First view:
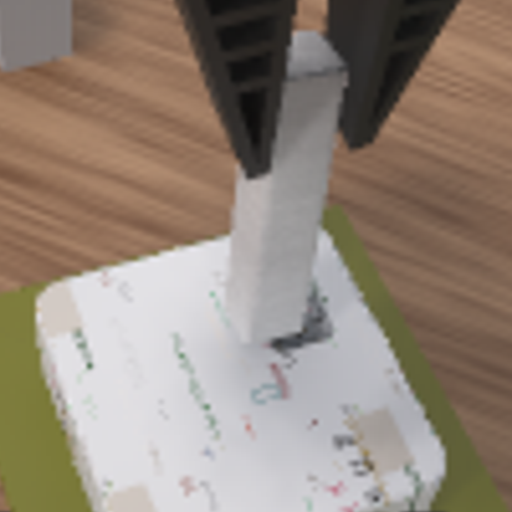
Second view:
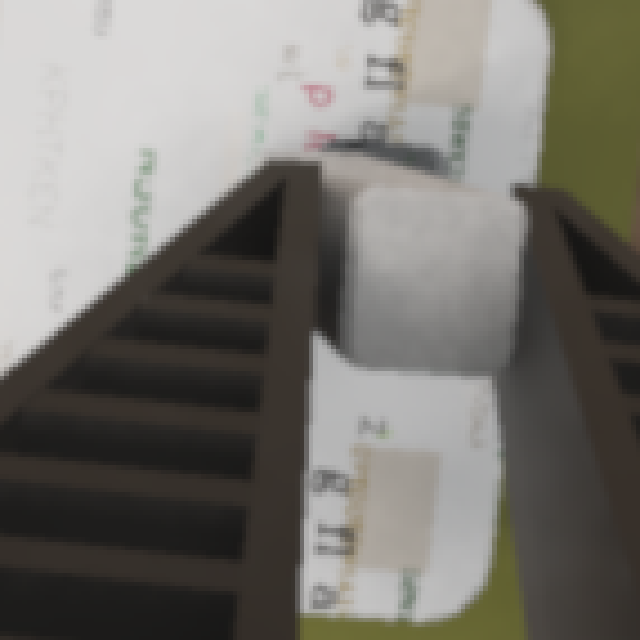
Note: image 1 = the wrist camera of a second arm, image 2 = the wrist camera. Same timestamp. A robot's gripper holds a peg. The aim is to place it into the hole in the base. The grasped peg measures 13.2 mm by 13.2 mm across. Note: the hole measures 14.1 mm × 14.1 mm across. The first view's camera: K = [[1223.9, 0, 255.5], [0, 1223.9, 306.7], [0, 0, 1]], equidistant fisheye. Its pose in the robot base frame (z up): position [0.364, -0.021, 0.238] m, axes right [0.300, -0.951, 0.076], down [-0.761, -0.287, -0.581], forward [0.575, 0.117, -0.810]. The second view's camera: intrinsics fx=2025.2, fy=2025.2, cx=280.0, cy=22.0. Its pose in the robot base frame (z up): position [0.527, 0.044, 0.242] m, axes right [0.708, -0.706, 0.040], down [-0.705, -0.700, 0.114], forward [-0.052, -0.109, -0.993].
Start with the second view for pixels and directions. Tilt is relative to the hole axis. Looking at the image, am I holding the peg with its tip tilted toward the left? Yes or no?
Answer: Yes
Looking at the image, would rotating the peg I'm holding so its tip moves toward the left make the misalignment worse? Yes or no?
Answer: Yes
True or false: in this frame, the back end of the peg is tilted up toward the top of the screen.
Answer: True
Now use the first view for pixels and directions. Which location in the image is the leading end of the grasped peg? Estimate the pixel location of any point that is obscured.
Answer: (262, 318)
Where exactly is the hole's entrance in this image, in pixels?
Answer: (293, 318)
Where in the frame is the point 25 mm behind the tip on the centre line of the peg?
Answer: (275, 225)
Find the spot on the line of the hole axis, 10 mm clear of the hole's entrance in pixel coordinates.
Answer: (298, 289)
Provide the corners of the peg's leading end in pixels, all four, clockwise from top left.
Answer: (225, 304), (278, 292), (301, 332), (247, 345)
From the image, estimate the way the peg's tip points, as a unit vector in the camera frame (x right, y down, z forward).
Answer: [-0.09, 0.70, 0.71]
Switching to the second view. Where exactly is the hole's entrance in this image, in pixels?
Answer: (378, 207)
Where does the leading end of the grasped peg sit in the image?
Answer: (309, 214)
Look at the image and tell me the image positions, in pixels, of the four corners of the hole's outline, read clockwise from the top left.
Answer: (318, 135), (451, 148), (437, 279), (304, 267)
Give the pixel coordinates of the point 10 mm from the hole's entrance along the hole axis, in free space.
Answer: (386, 228)
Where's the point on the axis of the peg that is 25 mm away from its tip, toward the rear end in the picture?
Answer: (348, 236)
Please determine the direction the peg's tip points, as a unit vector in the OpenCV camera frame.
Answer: [-0.13, 0.02, 0.99]
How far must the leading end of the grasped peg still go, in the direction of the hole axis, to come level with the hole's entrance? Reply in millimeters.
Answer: 4 mm
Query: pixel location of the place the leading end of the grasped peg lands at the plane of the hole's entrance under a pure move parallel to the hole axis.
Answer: (307, 206)
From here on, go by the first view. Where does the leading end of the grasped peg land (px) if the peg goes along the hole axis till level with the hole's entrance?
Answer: (261, 330)
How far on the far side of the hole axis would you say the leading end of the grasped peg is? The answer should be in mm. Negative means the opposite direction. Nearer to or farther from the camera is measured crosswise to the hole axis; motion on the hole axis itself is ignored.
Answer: -4
